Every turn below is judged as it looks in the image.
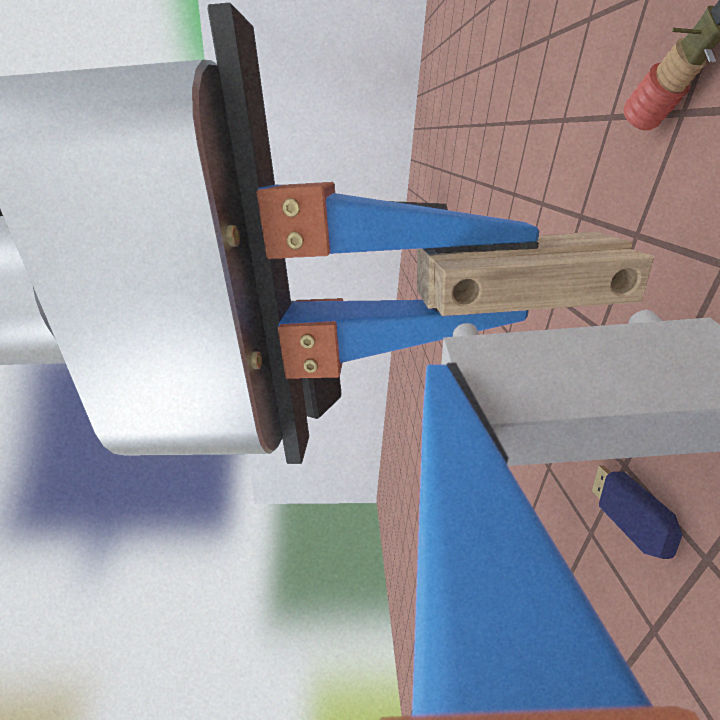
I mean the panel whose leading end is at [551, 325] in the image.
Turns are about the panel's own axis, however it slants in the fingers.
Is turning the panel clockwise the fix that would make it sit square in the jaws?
Yes
